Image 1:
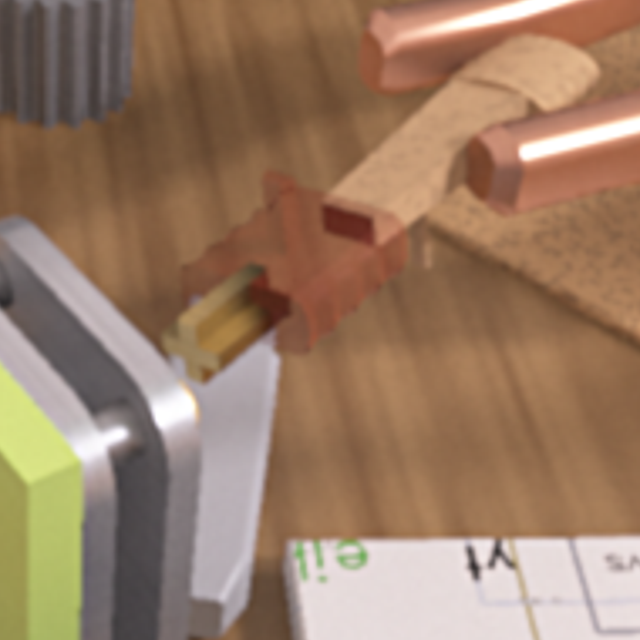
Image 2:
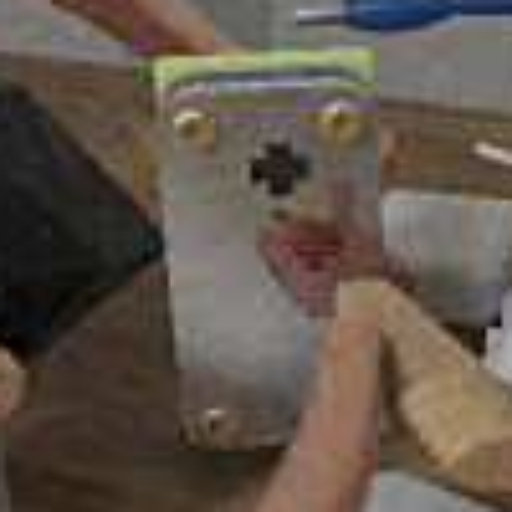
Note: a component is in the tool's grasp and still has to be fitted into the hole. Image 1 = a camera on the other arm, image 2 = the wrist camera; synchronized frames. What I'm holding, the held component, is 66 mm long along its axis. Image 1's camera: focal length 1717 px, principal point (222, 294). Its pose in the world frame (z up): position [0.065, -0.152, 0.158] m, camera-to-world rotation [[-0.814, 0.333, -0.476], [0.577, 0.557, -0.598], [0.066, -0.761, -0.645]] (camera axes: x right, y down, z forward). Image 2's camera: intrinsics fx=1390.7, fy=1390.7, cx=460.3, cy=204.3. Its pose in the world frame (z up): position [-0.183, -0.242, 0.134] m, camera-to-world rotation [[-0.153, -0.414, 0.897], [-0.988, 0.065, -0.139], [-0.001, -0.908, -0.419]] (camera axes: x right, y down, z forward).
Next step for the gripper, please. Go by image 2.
Swing the component's rear end 17° left, pivoting on its tip. Roll it 12° counterclockwise, as seen from its rear end. Shift the component 0.9 mm left and 2.1 mm to the near side. Then slide it straight in.

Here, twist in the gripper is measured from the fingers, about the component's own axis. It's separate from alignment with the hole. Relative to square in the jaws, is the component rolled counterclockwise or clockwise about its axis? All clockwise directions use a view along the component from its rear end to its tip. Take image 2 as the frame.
clockwise
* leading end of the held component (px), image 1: (190, 353)
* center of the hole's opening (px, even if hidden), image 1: (84, 390)
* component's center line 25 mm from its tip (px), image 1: (344, 227)
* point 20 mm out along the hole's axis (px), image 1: (266, 313)
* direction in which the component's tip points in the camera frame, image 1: [-0.61, 0.49, -0.62]
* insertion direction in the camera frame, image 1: [-0.81, 0.33, -0.48]
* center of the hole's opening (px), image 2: (280, 169)
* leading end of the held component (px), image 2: (291, 217)
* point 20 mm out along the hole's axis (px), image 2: (286, 228)
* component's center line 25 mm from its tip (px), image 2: (358, 291)
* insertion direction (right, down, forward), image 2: [-0.15, -0.41, 0.90]
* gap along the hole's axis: 12.1 mm
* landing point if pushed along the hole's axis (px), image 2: (288, 182)
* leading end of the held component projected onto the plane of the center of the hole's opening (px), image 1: (78, 400)

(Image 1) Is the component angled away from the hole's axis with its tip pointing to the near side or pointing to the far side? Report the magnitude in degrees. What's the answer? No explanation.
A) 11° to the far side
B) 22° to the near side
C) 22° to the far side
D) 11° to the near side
D

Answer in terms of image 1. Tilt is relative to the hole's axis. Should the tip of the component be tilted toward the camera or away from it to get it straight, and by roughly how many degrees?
Away from the camera, 11°
